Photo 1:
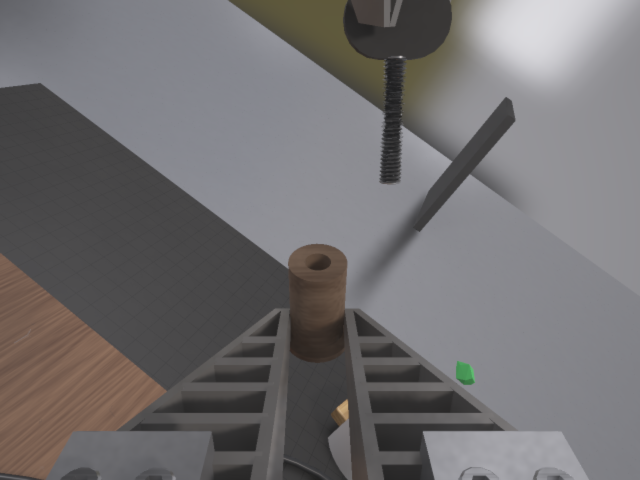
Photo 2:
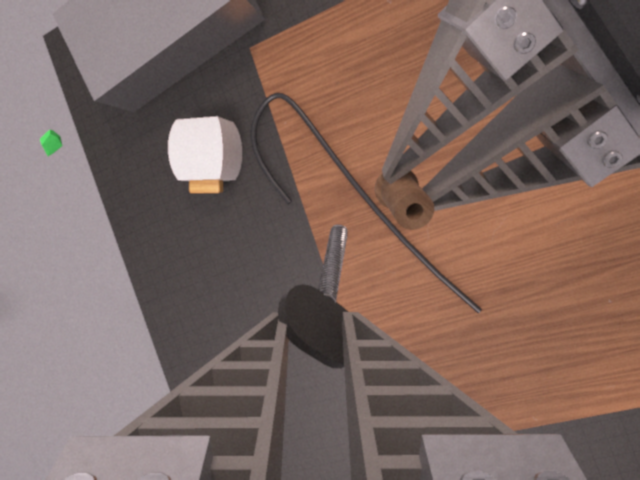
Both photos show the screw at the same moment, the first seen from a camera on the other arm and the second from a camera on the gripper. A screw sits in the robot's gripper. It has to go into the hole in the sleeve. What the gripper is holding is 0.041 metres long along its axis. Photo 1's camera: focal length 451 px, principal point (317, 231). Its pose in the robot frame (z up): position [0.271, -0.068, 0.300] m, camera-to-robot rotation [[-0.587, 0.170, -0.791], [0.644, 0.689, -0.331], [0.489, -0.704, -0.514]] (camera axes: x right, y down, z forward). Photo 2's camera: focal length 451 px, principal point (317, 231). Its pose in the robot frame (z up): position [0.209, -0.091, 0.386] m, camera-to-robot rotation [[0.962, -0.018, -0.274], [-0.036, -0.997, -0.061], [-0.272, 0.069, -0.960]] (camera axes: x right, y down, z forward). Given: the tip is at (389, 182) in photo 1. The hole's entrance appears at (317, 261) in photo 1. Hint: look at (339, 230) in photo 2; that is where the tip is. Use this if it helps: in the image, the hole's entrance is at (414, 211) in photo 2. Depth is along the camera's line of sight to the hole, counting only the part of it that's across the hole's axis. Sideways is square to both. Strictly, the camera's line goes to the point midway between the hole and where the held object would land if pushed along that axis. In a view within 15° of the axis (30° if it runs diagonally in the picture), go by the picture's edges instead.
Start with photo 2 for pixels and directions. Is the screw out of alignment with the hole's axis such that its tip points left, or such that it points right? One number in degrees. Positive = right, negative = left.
20
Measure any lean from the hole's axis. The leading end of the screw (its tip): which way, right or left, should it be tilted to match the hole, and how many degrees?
Left, 20°
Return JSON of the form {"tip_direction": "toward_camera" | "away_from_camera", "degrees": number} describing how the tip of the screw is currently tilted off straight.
{"tip_direction": "toward_camera", "degrees": 7}
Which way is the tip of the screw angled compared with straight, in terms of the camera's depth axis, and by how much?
Toward the camera, 7°
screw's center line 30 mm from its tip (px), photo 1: (396, 38)
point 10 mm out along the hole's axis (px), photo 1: (318, 221)
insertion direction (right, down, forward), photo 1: [-0.01, 0.81, 0.59]
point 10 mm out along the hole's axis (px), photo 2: (424, 224)
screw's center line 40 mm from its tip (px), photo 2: (316, 350)
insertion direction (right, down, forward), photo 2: [-0.09, -0.41, 0.91]
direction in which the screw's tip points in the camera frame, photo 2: [0.16, -0.63, 0.76]
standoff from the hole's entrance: 8 mm
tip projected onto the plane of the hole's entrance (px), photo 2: (335, 219)
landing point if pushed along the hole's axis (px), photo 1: (386, 214)
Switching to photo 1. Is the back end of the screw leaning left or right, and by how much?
Left, 3°
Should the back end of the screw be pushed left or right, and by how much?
Right, 3°
